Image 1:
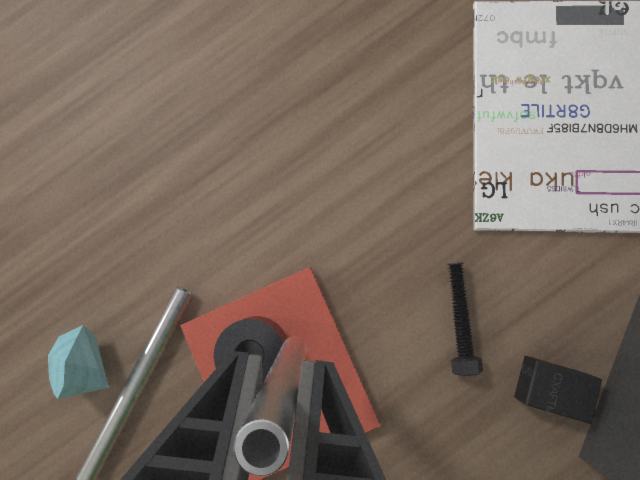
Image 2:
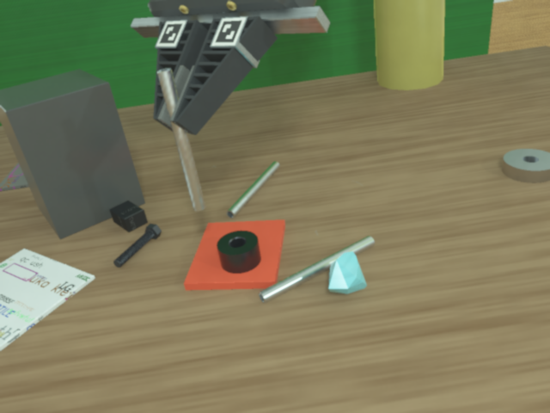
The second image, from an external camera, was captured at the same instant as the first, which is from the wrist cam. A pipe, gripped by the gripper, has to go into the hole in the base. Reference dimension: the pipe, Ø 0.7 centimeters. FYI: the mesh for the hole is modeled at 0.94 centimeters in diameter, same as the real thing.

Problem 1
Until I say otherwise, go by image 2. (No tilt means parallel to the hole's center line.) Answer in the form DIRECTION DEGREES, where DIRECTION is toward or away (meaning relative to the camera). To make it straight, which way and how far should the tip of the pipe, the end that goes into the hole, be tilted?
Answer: away 2

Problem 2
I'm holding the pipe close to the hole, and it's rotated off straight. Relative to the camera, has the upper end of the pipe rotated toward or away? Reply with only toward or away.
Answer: away

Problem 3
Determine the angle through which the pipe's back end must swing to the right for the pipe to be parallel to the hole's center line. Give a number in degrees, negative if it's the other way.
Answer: 1

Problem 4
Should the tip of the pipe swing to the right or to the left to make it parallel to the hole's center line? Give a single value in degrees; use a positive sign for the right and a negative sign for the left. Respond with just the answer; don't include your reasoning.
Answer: -1

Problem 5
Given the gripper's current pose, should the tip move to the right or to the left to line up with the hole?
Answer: Right

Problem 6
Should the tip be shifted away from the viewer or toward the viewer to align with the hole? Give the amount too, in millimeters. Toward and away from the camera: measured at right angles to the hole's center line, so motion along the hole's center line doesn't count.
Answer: Toward, 7.6 mm

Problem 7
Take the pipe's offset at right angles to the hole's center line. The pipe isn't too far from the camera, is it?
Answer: Yes, it is.

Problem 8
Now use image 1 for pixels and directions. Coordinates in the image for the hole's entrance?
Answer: (249,355)

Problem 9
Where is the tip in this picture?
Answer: (294,348)

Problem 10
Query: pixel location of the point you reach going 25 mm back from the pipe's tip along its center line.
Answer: (288,365)

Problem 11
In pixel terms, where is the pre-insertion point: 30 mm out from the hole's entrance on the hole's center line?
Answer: (227,373)

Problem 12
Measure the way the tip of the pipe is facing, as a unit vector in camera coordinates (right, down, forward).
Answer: [0.00, 0.06, 1.00]

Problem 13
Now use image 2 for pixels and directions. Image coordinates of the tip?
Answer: (199,208)

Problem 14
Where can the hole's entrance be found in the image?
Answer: (237,242)

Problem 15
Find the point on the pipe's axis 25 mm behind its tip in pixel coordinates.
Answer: (189,167)

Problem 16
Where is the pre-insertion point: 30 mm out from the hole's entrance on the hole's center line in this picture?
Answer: (228,197)

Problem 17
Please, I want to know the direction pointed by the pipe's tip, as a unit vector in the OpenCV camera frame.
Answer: [0.15, 0.87, 0.48]

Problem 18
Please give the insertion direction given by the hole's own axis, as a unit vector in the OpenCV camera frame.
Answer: [0.12, 0.85, 0.51]

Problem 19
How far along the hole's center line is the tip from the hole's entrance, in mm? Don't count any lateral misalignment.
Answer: 22.9 mm

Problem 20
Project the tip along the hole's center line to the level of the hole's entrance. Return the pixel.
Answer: (207,241)

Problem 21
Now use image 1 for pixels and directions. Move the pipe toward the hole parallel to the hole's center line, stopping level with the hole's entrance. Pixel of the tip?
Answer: (301,338)

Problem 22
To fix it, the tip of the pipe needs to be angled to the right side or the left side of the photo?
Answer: It needs to be angled to the right side.

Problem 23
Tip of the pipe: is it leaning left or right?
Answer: Left.
